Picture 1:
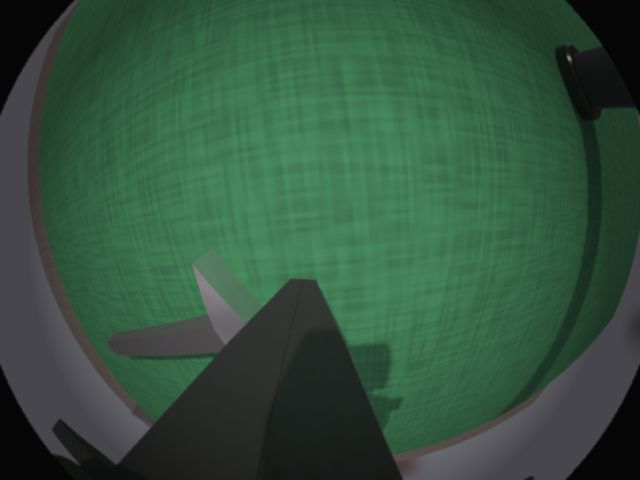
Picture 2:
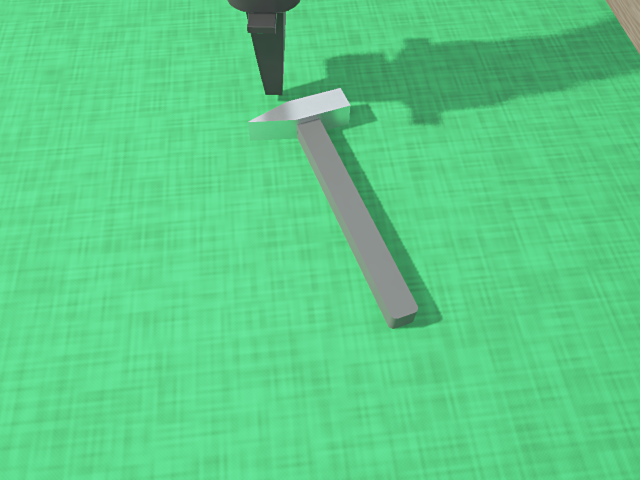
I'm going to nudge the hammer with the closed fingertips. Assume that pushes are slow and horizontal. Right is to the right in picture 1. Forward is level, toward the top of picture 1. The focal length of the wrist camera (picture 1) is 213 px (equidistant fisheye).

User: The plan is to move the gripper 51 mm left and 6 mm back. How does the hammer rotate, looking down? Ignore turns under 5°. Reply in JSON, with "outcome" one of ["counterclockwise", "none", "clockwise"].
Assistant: {"outcome": "counterclockwise"}

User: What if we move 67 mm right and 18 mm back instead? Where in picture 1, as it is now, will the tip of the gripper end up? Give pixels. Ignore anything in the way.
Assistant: [413, 313]

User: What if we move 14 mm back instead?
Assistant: [304, 311]
